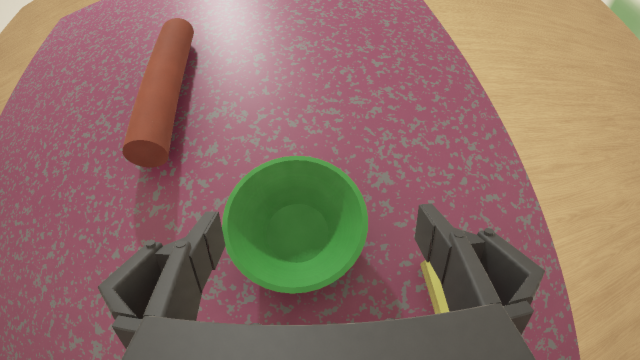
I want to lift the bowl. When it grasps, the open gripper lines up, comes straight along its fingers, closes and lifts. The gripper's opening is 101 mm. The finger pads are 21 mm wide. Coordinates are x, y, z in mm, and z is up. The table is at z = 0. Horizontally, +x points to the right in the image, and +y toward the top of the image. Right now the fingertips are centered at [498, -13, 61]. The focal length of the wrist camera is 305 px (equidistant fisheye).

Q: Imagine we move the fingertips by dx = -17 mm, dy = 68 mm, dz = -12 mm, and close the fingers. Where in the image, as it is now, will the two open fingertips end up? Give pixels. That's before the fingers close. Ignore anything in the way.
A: [219, 137] and [371, 131]

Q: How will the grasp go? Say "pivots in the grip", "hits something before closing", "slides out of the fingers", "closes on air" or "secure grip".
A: closes on air

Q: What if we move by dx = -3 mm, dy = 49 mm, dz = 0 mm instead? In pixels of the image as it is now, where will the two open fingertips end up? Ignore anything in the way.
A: [229, 149] and [399, 143]

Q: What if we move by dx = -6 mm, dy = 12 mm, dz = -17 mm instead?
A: [224, 218] and [396, 213]

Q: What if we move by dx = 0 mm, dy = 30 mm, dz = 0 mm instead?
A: [229, 177] and [409, 171]

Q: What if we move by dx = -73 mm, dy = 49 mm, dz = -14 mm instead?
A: [142, 164] and [283, 156]

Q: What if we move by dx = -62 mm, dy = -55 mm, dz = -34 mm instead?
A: [143, 321] and [299, 333]

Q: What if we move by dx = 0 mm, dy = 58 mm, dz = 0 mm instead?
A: [236, 137] and [402, 131]

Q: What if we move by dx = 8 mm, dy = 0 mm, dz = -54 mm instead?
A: [257, 255] and [405, 248]

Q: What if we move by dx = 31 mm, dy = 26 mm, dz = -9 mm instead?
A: [284, 191] and [453, 184]
